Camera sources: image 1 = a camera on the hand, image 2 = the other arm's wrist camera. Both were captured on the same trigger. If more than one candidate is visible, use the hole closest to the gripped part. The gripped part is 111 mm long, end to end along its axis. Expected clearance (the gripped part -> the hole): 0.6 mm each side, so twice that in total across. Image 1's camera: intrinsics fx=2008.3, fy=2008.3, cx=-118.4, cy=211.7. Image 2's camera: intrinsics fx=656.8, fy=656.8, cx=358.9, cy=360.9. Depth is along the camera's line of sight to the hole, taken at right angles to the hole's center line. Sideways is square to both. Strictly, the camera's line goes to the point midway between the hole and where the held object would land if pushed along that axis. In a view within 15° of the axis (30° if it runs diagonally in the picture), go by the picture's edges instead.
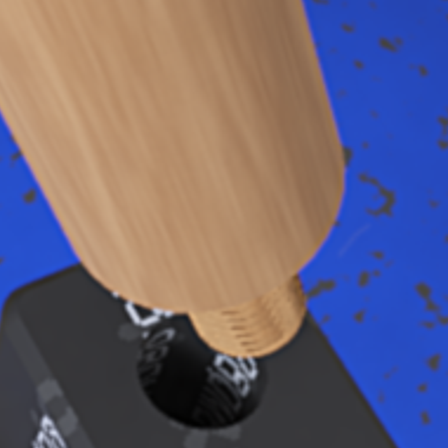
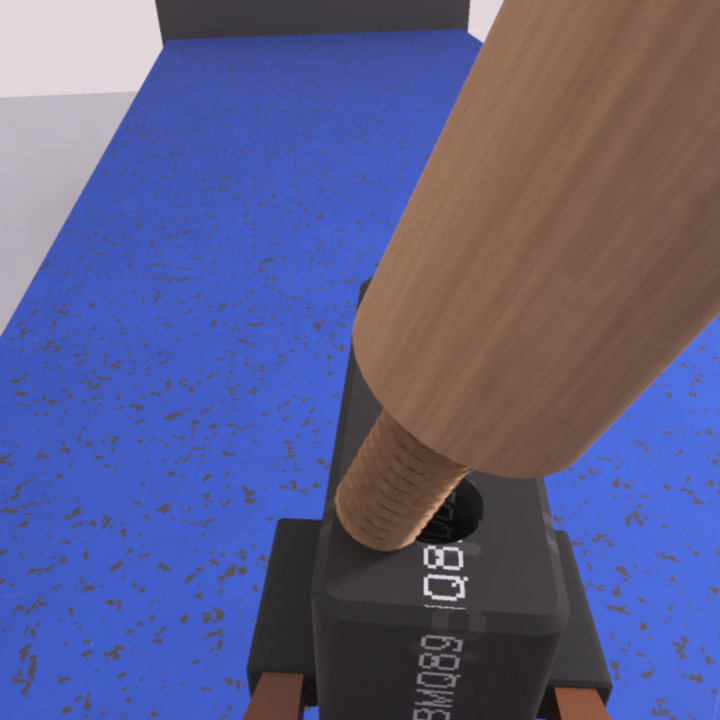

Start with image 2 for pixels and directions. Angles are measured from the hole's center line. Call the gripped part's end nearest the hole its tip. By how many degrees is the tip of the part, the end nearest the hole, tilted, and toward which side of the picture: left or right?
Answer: 20° to the left

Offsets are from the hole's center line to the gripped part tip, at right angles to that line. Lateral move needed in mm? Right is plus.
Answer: 6.0 mm

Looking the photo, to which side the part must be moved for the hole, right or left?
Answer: Right

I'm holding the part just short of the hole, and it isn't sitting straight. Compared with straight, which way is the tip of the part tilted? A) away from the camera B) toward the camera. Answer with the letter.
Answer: A

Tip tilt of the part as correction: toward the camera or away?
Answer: As correction, the tip should be tilted 7° toward the camera.

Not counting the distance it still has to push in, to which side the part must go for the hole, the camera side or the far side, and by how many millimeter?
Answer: To the far side, 3.2 mm.

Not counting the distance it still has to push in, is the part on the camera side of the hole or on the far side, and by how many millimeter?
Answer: On the camera side, 3.2 mm.
